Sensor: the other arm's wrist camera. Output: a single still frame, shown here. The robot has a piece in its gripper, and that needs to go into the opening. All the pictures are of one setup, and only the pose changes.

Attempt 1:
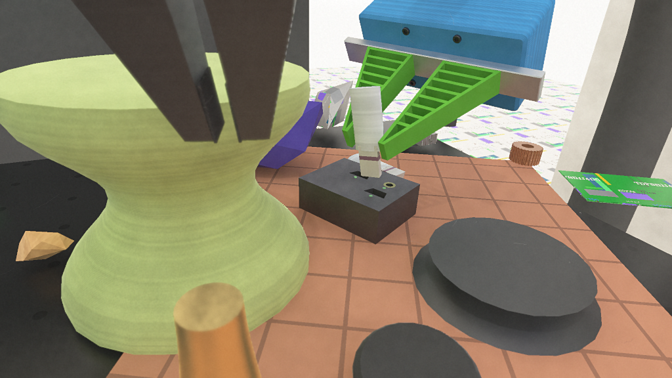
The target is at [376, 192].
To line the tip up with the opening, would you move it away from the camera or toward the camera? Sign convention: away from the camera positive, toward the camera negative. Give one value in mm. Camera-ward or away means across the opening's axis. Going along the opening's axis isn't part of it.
3.3

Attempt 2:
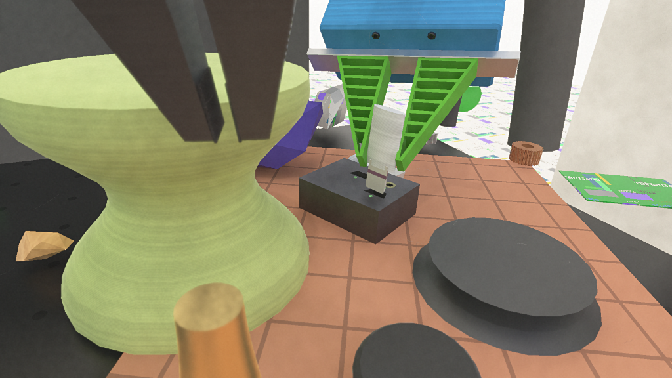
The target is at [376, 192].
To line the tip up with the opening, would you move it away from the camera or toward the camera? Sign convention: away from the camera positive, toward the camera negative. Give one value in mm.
-2.3

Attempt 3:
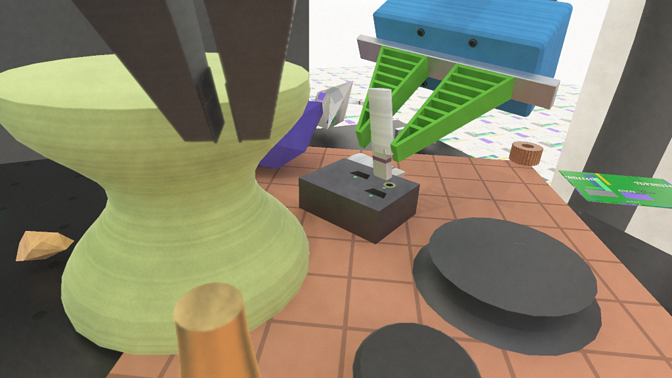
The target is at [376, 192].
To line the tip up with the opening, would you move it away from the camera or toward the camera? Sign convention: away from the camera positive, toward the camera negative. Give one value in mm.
2.0

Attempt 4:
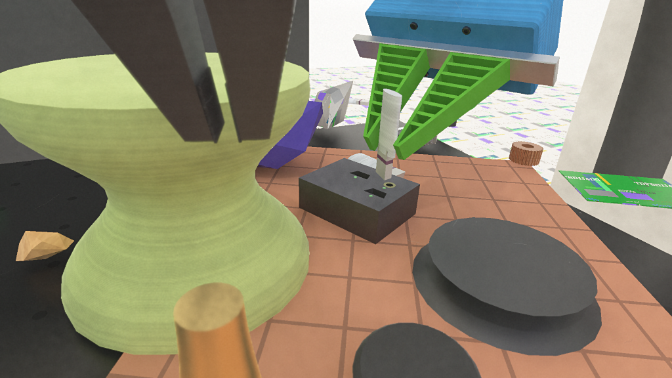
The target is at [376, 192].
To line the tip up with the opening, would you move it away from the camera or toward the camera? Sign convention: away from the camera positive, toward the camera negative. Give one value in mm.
-6.0
